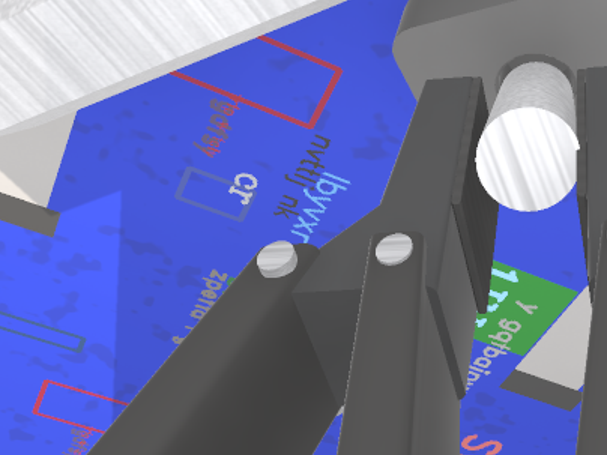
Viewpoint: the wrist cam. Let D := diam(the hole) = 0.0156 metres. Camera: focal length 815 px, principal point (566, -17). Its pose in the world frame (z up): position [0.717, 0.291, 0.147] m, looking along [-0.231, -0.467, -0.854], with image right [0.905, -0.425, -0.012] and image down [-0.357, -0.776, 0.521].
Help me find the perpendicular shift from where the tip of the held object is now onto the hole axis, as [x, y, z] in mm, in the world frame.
[-0.1, 0.2, 0.0]
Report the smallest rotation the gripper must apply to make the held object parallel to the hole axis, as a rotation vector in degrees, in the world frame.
[26, -14, 0]
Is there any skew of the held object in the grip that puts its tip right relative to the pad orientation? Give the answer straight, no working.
No
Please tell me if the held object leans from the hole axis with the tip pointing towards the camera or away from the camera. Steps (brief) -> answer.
If it were straight, the held object would be seen about 40° from end-on
It's seen about 10° from end-on
Its rear end leans 40 - 10 = 30° towards the camera, so its tip points away from the camera
So: Away
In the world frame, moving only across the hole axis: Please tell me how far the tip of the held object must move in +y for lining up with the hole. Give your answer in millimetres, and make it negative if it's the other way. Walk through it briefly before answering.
Move right ≈ -0.2 mm, along [0.87, -0.49, 0.00]
Move away from the camera ≈ -0.1 mm, along [-0.49, -0.87, 0.00]
y: -0.2 × -0.49 + -0.1 × -0.87 = 0.2 mm
So: 0.2
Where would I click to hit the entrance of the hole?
(535, 86)
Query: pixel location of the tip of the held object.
(536, 98)
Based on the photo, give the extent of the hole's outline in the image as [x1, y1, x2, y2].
[498, 56, 573, 115]
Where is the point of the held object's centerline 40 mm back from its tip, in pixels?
(530, 145)
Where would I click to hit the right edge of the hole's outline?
(573, 89)
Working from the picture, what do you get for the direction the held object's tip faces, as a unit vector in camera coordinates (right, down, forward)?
[-0.01, -0.04, 1.00]
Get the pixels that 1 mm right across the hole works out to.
4.8
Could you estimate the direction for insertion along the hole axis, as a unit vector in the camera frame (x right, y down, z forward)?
[0.01, -0.52, 0.85]
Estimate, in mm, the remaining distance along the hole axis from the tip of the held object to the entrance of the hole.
3.8 mm
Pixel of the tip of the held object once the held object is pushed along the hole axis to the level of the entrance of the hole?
(536, 86)
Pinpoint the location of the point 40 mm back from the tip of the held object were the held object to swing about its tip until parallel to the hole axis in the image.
(525, 257)
